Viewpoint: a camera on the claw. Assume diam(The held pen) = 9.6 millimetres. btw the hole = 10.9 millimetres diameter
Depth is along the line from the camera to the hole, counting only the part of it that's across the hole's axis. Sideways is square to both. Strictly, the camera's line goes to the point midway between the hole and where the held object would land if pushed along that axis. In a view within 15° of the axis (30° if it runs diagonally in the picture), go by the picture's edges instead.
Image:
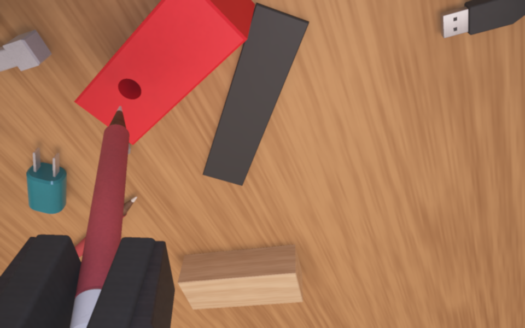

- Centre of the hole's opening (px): [129, 89]
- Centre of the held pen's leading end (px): [120, 106]
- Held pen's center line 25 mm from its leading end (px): [116, 139]
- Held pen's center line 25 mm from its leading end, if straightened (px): [98, 139]
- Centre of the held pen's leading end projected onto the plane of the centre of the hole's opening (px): [131, 90]

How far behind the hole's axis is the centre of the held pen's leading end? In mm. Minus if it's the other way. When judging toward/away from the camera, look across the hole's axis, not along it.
0.1

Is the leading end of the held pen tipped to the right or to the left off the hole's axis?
Left
